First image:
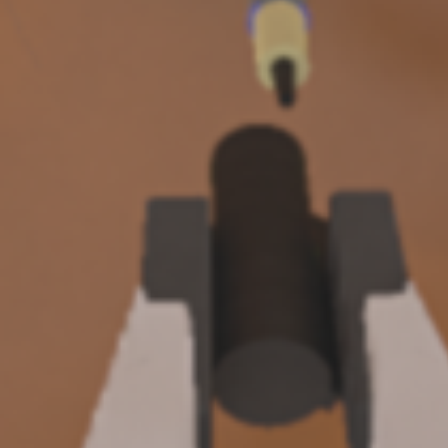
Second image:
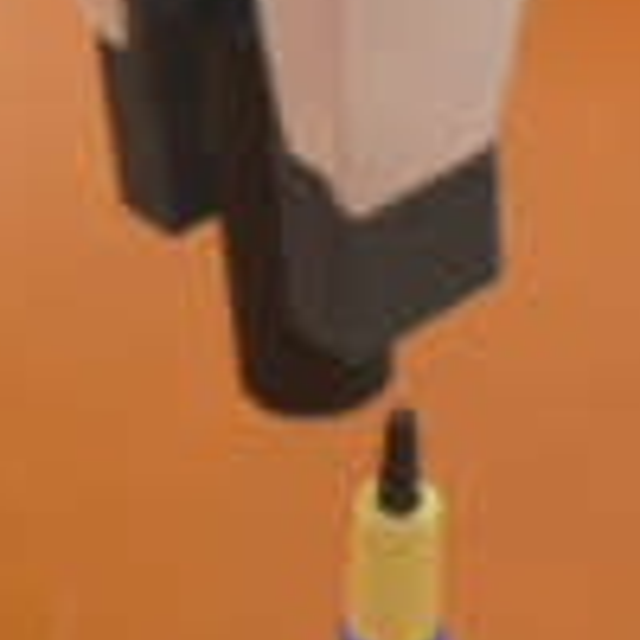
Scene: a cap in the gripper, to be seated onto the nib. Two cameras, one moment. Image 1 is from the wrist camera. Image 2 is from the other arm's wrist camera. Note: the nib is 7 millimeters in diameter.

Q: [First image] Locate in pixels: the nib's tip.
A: (286, 101)
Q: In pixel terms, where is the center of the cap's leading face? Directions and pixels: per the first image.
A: (258, 160)
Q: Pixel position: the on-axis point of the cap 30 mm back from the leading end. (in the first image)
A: (271, 381)
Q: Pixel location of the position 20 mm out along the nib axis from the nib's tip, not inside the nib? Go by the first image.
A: (296, 203)
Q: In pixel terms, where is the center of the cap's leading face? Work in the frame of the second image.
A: (316, 372)
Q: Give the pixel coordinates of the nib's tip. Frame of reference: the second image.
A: (401, 415)
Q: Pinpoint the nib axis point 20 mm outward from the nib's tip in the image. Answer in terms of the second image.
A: (413, 170)
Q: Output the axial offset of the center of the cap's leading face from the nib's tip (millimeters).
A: 4.0 mm
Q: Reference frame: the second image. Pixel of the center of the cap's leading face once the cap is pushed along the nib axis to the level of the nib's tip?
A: (315, 418)
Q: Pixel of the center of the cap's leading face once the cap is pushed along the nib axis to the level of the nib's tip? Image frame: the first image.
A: (257, 141)
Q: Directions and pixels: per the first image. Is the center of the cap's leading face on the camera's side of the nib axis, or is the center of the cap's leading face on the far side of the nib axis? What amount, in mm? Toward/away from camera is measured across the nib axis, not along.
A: far side, 4.9 mm
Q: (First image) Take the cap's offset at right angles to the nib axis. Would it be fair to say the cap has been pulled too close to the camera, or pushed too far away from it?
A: pushed
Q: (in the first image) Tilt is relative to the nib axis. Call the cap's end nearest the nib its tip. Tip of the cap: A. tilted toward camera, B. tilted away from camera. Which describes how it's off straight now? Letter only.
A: A
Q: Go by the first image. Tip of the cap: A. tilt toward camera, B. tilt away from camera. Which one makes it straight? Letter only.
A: B
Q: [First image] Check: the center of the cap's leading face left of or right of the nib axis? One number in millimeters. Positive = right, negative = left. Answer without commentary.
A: -3.8
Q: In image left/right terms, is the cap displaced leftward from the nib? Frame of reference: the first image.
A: Yes
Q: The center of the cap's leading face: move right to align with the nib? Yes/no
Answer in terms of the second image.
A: yes
